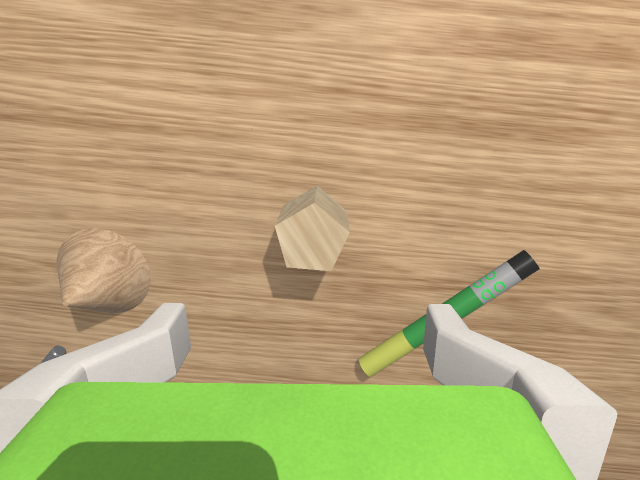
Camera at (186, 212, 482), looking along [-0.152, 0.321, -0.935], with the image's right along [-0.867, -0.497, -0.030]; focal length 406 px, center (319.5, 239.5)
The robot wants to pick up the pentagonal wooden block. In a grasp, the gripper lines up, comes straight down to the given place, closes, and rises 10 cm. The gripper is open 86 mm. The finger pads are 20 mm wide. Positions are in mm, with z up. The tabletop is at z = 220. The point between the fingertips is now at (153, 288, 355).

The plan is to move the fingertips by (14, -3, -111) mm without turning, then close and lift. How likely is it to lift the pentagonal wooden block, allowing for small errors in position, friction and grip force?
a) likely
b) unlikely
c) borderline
a

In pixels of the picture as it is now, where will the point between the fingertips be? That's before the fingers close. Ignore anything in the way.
(299, 213)

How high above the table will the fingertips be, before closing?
25 mm
